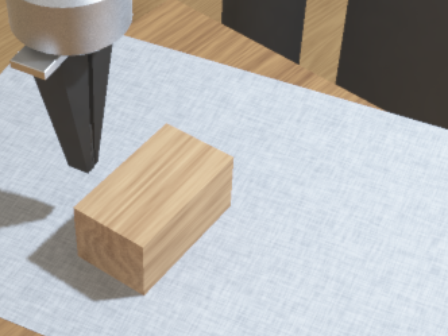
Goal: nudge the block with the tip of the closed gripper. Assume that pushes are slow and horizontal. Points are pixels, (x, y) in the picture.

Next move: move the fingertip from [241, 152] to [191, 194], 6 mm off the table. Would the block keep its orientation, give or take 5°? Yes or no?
Yes
